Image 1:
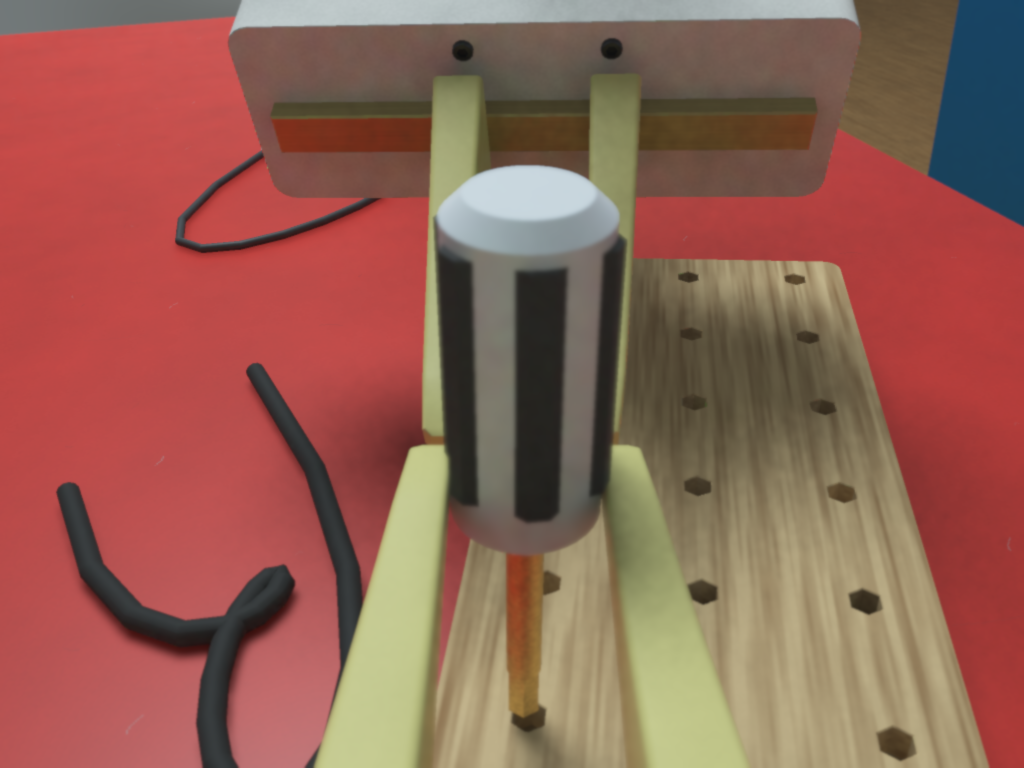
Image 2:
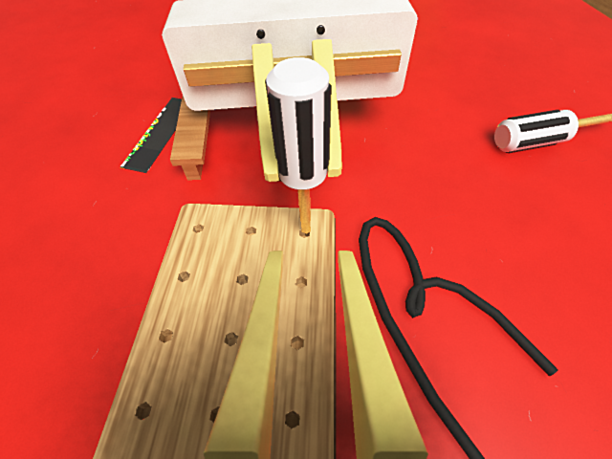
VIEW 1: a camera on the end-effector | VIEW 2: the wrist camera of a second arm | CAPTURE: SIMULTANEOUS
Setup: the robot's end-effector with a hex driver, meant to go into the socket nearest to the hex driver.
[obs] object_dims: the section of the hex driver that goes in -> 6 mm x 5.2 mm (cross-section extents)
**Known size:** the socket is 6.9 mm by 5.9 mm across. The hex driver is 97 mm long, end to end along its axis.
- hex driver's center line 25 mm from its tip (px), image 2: (304, 201)
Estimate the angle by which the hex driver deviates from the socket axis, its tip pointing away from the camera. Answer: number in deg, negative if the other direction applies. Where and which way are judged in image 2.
1
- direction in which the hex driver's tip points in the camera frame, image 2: [0.03, 0.59, 0.81]
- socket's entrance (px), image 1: (528, 715)
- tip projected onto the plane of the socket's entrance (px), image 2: (306, 233)
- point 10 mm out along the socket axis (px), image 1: (526, 678)
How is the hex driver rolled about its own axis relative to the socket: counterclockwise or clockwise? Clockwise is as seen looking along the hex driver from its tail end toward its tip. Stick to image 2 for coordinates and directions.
counterclockwise
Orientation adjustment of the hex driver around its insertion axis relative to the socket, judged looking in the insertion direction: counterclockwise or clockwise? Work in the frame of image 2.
clockwise
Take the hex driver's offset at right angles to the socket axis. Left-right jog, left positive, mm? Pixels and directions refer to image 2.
1 mm
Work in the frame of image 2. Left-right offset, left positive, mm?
-1 mm
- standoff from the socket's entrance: 3 mm
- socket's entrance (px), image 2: (304, 233)
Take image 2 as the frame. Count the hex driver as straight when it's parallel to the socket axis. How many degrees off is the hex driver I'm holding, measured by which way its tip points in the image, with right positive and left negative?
2°
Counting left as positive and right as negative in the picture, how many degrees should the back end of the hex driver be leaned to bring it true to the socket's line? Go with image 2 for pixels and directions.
-2°
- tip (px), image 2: (306, 229)
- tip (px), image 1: (523, 704)
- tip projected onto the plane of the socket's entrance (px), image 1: (523, 715)
